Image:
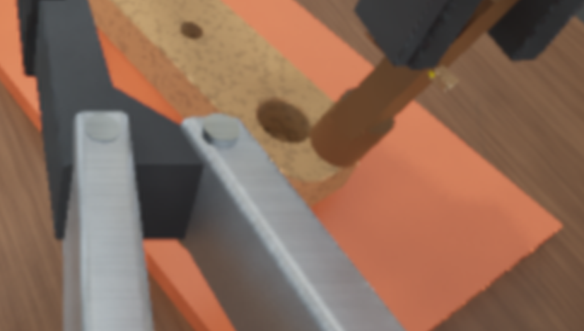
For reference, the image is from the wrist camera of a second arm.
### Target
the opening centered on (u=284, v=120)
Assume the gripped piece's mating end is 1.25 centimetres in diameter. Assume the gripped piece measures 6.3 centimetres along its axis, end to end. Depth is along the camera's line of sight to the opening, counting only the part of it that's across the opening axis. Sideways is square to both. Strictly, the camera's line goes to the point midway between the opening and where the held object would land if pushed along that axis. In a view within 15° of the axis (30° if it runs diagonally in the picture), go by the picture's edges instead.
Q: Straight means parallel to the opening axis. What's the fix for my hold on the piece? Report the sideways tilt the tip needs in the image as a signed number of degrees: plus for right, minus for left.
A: 8°
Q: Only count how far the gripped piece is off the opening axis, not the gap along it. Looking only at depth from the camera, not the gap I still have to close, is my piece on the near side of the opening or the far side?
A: It's on the near side.
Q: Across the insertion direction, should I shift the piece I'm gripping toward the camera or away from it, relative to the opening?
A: I should shift it away from the camera.
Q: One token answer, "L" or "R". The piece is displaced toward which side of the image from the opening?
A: R
